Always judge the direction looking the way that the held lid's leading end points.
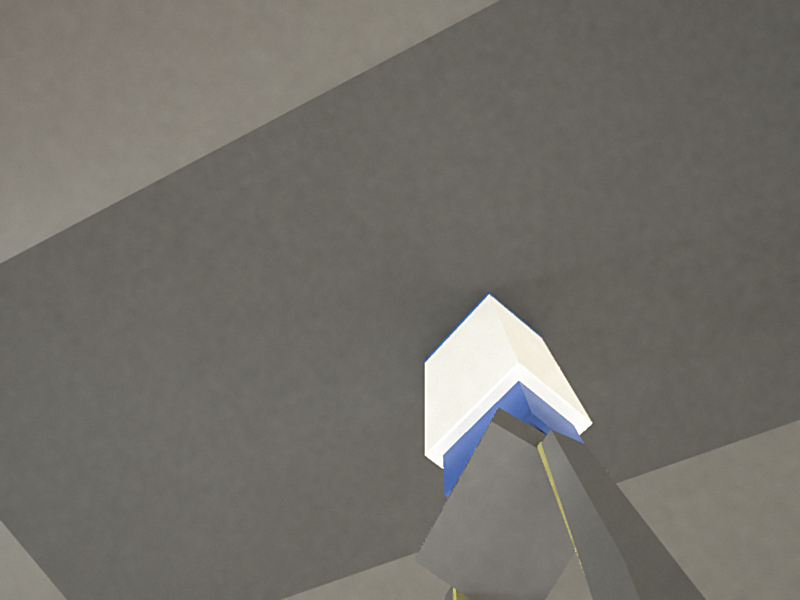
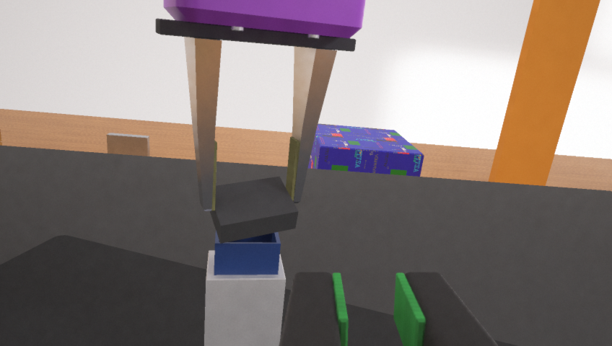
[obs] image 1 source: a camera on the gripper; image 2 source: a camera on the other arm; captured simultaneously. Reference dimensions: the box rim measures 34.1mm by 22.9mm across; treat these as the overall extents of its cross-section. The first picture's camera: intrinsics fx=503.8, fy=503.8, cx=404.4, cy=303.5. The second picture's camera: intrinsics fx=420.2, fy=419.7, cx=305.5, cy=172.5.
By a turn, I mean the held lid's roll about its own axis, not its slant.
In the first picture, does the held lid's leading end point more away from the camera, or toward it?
Away
